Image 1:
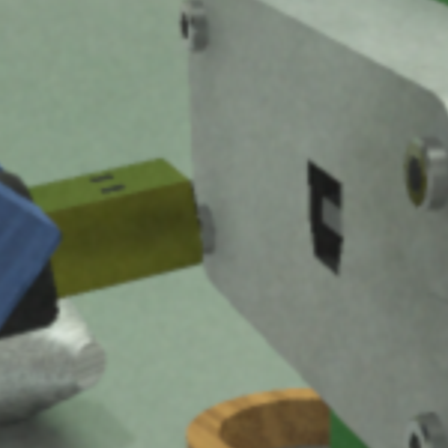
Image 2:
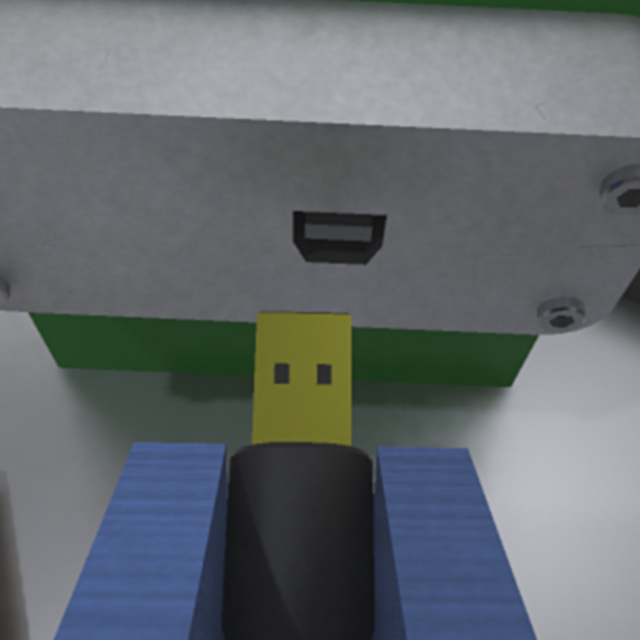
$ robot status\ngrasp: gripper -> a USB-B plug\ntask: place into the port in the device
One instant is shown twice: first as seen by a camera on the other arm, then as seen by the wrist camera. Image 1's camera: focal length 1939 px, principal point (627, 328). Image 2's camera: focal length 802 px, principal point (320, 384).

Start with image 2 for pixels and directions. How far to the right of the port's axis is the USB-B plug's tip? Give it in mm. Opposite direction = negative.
-2.8
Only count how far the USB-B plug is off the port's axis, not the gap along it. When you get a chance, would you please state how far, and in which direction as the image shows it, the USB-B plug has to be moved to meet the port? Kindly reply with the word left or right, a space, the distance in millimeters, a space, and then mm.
right 2.8 mm
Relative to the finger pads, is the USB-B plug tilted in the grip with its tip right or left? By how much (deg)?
0°
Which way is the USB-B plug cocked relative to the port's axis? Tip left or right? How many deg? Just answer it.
1° left
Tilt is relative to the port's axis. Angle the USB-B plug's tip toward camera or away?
away
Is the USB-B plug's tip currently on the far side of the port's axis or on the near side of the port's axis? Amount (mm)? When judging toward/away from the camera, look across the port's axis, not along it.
0.9 mm to the near side
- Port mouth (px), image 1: (325, 219)
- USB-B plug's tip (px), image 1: (186, 211)
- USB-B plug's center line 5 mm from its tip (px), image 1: (125, 226)
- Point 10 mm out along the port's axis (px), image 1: (202, 230)
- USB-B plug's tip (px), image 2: (303, 327)
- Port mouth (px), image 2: (338, 239)
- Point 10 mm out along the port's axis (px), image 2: (335, 328)
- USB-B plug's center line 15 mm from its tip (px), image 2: (300, 493)
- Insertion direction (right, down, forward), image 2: [0.03, -0.89, 0.45]
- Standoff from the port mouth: 10.5 mm
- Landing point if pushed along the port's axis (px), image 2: (308, 232)
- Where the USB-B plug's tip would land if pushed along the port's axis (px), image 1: (314, 200)
